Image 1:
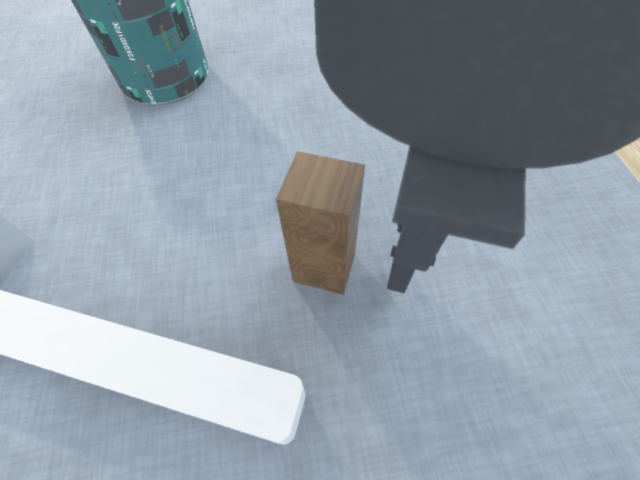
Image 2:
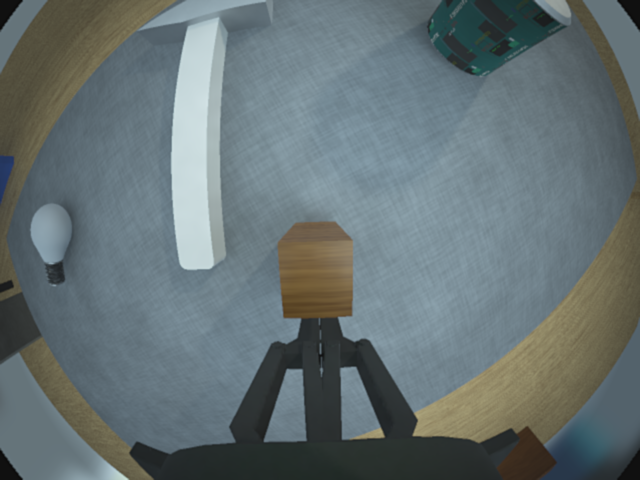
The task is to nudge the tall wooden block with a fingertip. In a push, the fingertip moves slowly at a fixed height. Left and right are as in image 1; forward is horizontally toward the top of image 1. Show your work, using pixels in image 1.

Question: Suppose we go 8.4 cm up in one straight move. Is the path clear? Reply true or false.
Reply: Path of the gripper's tip: (398, 275) to (436, 170)
Height above the table: 1.2 cm to 9.7 cm
Nothing is in the way.
Answer: true
